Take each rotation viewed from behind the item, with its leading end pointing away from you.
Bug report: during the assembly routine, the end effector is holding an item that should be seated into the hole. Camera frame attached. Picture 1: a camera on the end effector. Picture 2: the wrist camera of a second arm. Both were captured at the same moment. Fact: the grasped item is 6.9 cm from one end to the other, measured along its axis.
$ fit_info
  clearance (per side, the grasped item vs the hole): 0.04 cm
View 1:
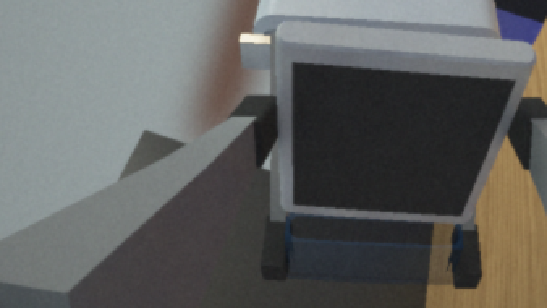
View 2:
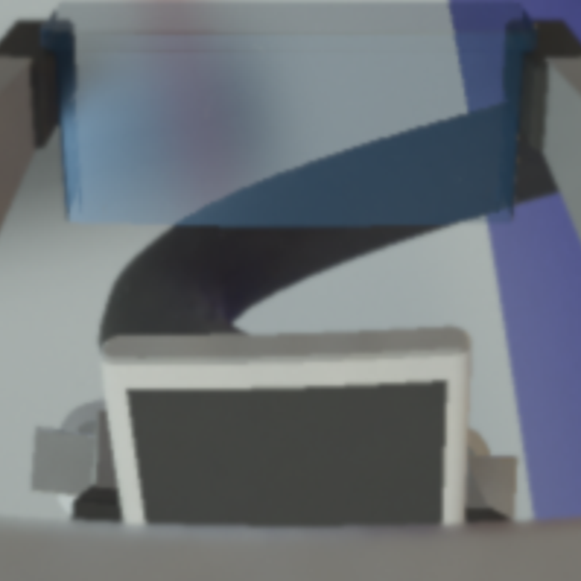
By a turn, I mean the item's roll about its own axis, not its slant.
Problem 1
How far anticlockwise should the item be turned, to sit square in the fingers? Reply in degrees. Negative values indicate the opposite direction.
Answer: 0
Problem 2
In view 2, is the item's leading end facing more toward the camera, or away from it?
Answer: toward
